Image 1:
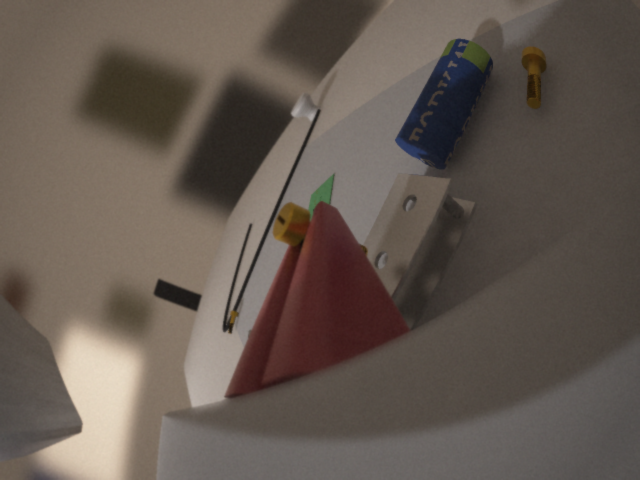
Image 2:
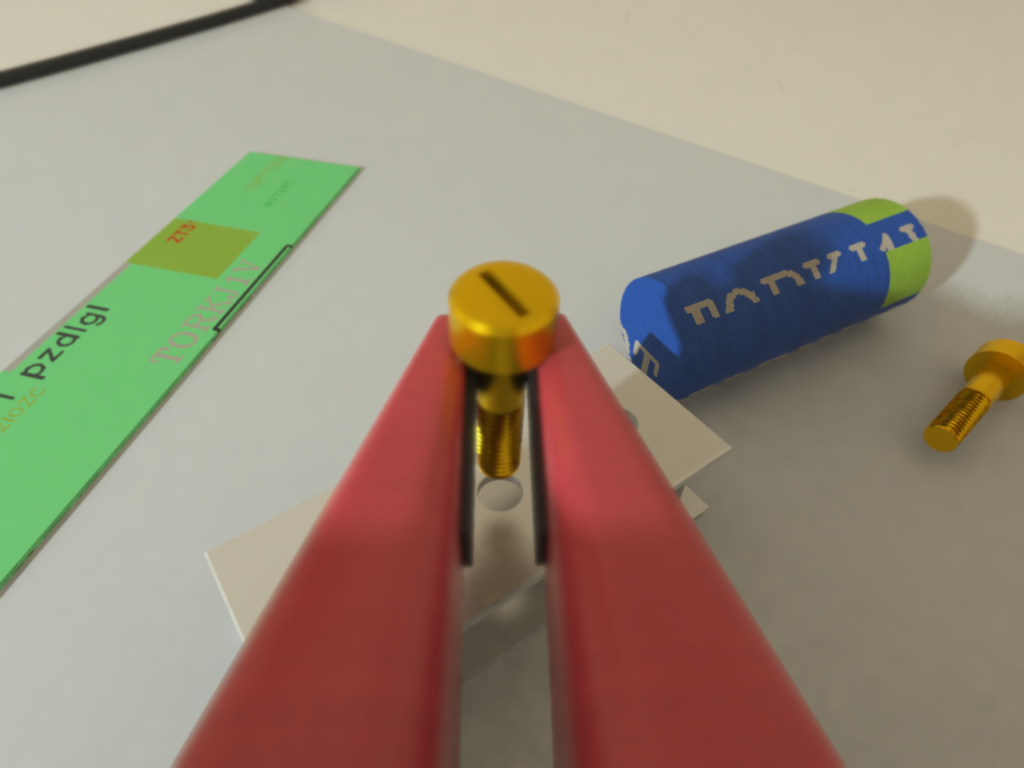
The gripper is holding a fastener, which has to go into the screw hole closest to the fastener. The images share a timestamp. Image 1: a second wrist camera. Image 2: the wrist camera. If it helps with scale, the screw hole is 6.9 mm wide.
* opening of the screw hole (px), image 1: x=381, y=259
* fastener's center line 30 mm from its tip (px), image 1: x=282, y=220
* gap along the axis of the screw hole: 9.3 mm
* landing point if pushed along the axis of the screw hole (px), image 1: x=381, y=263
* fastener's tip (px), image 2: x=498, y=462
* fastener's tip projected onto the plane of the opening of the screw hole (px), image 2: x=499, y=500

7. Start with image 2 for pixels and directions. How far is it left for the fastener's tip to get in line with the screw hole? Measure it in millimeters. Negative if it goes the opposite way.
-0.1
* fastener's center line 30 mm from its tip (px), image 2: x=504, y=296
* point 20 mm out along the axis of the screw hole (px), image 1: x=336, y=239

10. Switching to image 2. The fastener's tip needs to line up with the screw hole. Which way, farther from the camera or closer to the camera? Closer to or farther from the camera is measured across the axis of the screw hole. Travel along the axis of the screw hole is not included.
farther
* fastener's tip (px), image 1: x=362, y=254

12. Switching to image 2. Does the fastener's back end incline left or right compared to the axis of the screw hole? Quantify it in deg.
right, 2°
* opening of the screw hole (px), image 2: x=499, y=491

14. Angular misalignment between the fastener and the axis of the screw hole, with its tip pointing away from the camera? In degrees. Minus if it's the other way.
3

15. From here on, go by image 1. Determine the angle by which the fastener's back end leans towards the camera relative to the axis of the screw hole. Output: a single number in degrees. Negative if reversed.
4

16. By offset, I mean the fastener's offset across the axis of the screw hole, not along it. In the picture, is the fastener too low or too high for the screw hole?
It's too low in the picture.

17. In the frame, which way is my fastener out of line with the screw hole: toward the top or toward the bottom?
bottom
